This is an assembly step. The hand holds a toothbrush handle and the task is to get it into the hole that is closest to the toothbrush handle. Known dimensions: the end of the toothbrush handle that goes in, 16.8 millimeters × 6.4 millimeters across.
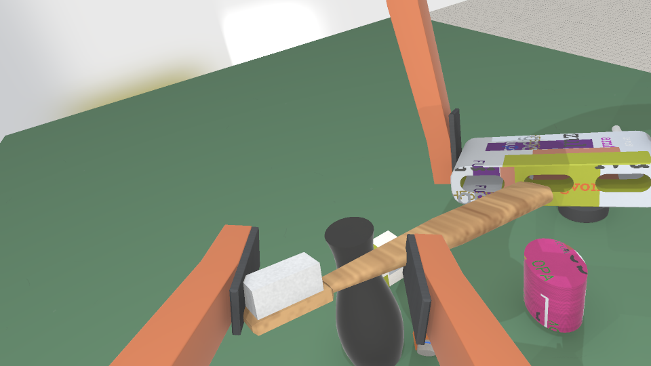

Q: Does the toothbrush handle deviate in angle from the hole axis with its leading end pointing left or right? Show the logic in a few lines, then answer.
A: Leading end at [539, 189]
50 mm back along its center line: [449, 229]
If it were straight, that would be at [536, 255]
The difference has a component of 89.3 px left
At about 3.19 px/mm, that's 89.3 / 3.19 = 28.0 mm
Its rear end leans asin(28.0 / 50) = 34° that way, so its leading end points right
Final answer: Right

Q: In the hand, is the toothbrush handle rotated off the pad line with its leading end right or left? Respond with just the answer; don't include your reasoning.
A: Right

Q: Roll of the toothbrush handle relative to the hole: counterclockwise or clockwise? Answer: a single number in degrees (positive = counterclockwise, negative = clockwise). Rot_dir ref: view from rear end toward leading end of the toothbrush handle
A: -1

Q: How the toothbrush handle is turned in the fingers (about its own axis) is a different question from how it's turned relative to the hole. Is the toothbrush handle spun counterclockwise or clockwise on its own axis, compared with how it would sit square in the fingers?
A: Counterclockwise

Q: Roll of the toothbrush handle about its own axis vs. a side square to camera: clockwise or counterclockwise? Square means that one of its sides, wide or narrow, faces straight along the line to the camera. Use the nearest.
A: Clockwise

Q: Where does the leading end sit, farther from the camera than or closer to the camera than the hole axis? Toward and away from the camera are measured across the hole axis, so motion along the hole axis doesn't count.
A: Farther

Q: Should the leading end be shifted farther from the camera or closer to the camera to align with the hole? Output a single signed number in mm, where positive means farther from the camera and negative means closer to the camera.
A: -1.3

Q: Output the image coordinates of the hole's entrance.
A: [548, 183]

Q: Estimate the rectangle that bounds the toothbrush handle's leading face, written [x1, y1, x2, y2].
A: [528, 182, 551, 195]

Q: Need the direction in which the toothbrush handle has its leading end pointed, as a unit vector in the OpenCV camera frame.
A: [0.84, -0.28, 0.46]

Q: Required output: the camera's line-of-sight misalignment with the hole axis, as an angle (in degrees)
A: 24

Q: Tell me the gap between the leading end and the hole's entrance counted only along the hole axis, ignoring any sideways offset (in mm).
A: 3.0

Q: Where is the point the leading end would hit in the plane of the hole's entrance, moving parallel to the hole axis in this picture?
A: [540, 185]
